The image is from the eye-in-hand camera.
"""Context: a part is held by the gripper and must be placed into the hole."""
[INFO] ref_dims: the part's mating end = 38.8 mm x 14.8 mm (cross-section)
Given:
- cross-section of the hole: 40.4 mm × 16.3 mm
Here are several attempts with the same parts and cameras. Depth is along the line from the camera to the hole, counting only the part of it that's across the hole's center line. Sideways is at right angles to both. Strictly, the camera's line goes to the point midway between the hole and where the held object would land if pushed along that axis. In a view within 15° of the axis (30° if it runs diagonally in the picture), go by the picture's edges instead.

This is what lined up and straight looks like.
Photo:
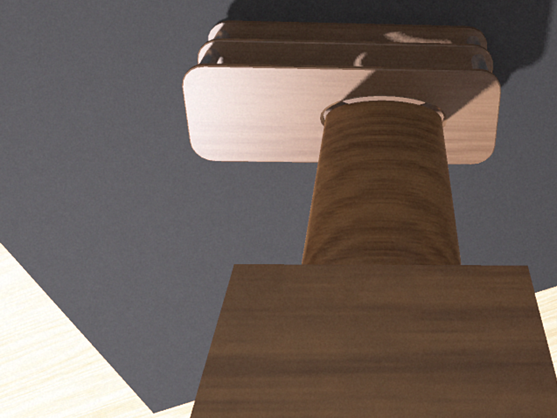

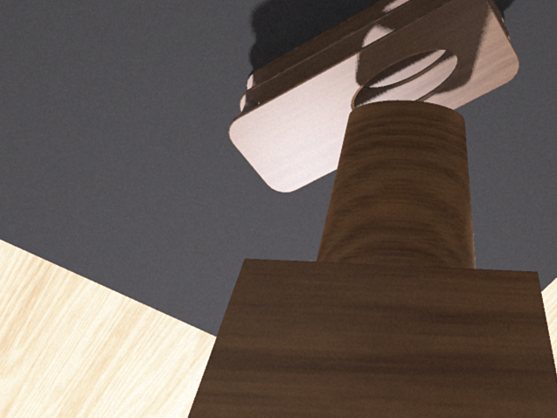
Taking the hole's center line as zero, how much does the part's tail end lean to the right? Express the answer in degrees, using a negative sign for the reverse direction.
-3.4
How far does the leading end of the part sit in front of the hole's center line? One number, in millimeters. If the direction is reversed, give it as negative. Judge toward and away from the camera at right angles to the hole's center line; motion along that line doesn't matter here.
-7
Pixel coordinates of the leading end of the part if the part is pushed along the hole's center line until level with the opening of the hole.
[405, 101]
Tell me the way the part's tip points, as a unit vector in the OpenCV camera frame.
[0.02, -0.48, 0.88]

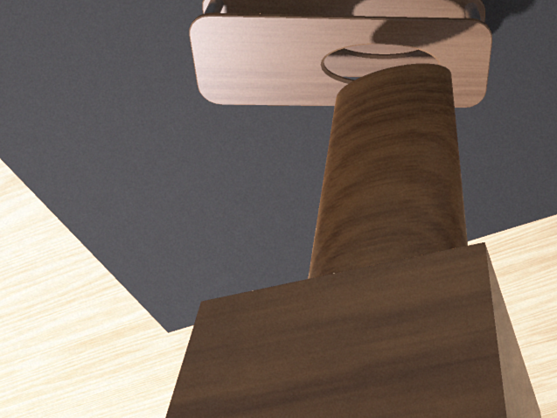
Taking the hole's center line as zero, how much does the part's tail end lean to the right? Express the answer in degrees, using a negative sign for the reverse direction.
-1.6
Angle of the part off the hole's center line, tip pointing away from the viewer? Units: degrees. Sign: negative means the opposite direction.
-0.1
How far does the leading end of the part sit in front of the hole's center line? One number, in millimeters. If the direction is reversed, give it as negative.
5
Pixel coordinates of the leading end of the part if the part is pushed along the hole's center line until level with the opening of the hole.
[392, 54]
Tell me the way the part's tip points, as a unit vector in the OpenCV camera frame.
[-0.01, -0.57, 0.82]

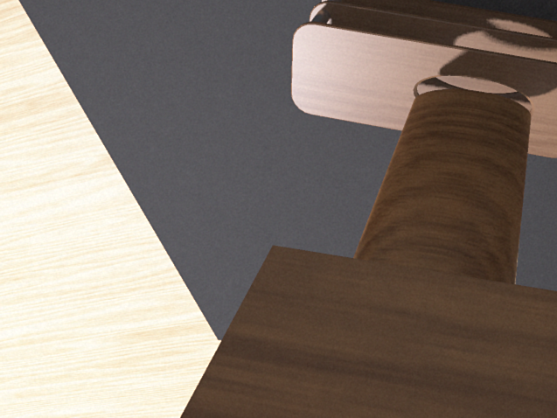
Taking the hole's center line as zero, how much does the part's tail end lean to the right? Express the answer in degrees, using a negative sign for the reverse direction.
-1.8
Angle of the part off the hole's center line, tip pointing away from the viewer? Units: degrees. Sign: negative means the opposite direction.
-2.1
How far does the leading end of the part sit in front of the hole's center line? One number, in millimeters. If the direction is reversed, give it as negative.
3
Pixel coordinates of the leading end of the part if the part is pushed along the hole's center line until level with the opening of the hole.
[474, 92]
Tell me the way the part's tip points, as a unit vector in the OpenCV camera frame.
[0.19, -0.50, 0.84]

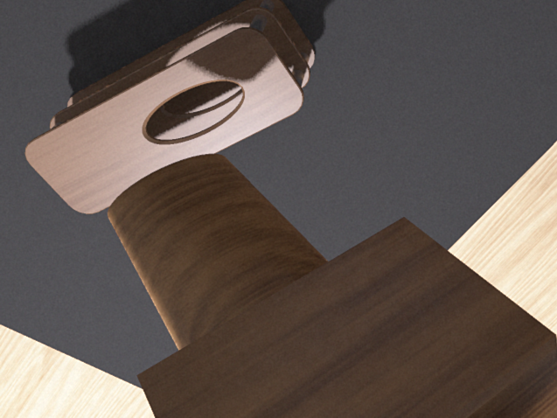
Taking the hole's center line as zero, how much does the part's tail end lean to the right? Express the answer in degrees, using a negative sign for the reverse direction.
25.1
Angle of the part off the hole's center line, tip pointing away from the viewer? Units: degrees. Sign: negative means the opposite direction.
23.1
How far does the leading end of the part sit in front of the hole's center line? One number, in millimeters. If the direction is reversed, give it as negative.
-5
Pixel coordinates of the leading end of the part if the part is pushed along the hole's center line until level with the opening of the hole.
[199, 129]
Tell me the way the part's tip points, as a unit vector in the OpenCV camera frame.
[-0.57, -0.30, 0.76]

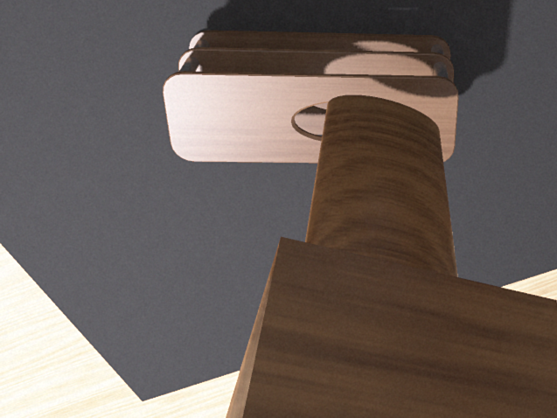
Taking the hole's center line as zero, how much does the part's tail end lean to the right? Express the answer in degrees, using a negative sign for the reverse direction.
0.0
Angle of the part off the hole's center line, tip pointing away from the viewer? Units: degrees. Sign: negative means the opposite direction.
-0.2
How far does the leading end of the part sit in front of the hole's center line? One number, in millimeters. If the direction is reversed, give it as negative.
11
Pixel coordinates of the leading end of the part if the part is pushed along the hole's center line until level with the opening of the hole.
[384, 96]
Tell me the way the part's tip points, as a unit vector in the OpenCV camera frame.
[-0.04, -0.48, 0.88]

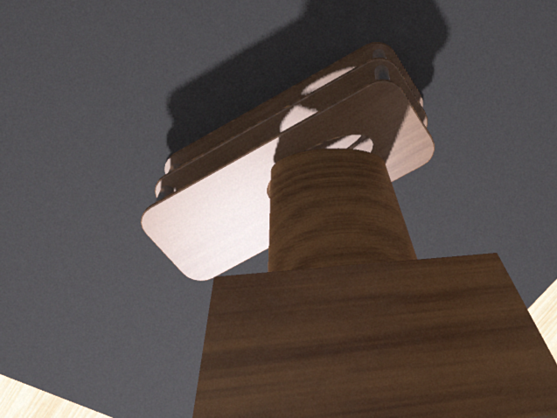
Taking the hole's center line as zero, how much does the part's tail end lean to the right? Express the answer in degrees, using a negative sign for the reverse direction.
4.2
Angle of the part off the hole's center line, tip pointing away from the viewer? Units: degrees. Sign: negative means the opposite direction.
4.9
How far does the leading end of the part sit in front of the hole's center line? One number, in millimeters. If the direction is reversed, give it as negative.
2
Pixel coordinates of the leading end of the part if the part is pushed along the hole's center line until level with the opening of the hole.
[328, 165]
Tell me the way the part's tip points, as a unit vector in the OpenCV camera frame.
[-0.19, -0.34, 0.92]

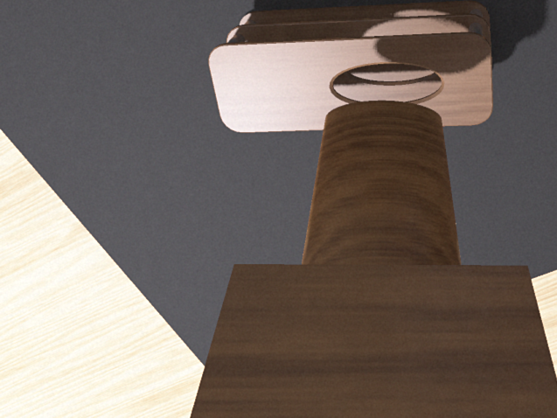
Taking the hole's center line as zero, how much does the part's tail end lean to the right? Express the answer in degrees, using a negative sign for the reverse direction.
7.0
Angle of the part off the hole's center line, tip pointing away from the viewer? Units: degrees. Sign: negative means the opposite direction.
-0.9
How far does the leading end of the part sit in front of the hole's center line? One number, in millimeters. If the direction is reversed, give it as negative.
-1
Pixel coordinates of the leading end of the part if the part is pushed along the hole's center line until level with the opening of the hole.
[391, 89]
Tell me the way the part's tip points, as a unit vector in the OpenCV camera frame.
[-0.04, -0.48, 0.88]
